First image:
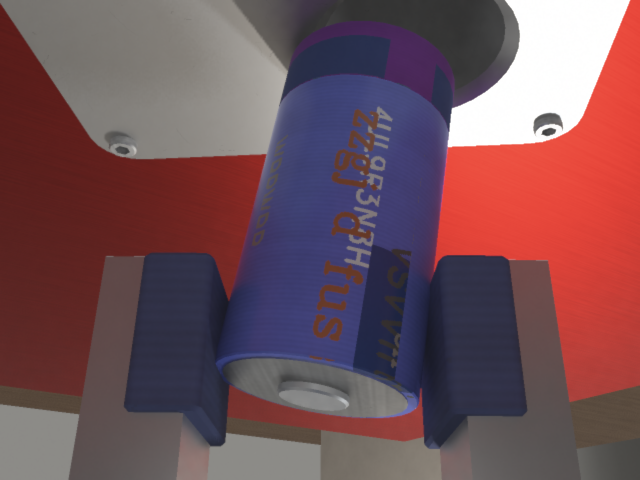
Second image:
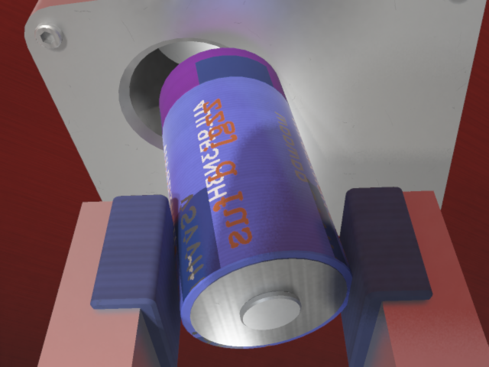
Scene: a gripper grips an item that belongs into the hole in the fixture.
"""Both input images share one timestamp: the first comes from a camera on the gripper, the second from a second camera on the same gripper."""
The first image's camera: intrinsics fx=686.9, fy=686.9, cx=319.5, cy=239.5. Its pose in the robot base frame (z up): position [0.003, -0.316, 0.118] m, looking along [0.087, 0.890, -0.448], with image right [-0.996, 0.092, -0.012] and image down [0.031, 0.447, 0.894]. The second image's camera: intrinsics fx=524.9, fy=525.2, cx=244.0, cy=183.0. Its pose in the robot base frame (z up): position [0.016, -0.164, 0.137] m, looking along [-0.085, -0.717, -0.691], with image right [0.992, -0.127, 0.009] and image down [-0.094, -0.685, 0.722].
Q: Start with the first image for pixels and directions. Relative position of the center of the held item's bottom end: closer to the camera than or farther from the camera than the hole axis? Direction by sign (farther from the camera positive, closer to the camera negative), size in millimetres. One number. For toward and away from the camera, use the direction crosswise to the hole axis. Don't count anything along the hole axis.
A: 2.0

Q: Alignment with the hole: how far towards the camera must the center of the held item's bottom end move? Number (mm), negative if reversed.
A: 2.0

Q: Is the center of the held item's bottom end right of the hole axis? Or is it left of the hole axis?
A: left

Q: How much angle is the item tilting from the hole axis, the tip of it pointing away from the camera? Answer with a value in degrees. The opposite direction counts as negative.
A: 2

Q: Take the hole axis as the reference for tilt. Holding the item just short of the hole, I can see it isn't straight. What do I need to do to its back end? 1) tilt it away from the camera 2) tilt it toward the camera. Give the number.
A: 1

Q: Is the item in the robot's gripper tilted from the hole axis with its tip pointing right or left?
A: right

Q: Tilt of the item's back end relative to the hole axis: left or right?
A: left
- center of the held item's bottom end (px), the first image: (371, 80)
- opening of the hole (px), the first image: (413, 53)
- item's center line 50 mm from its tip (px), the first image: (314, 390)
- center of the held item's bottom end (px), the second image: (221, 100)
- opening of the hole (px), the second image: (193, 103)
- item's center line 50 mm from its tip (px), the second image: (269, 307)
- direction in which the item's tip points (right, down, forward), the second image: [-0.17, -0.71, 0.68]
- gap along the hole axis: 3.1 mm
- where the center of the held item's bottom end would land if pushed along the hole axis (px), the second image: (221, 92)
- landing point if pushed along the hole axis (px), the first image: (370, 65)
